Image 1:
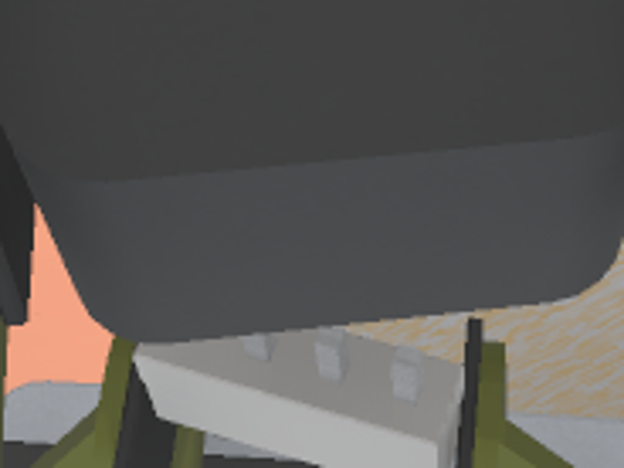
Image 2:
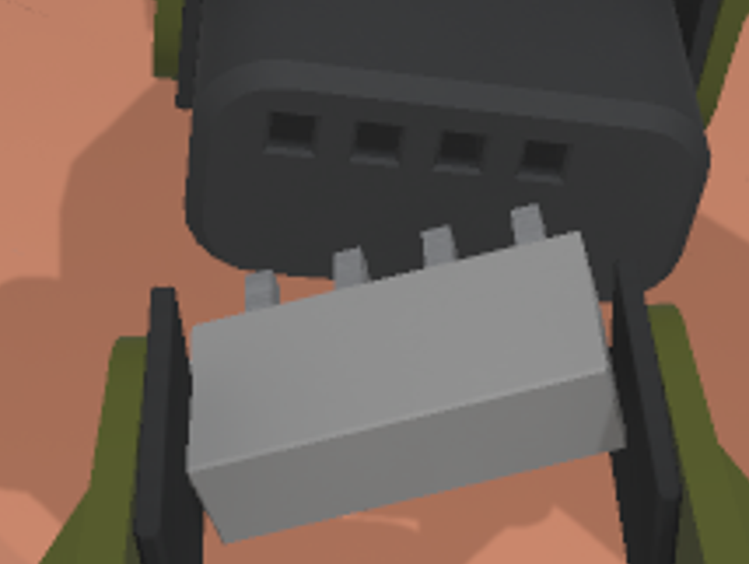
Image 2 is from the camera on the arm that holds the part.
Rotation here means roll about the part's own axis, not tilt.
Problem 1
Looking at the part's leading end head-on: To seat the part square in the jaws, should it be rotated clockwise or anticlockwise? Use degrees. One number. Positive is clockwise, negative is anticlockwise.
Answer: -13
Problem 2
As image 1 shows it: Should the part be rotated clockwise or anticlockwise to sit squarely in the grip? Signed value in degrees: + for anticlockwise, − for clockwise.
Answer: 13
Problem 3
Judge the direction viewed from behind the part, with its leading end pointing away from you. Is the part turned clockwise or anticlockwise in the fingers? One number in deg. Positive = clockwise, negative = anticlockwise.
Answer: -13
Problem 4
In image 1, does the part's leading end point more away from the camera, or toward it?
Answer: toward
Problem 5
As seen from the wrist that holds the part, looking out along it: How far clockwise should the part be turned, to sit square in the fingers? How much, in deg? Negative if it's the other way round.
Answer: 13
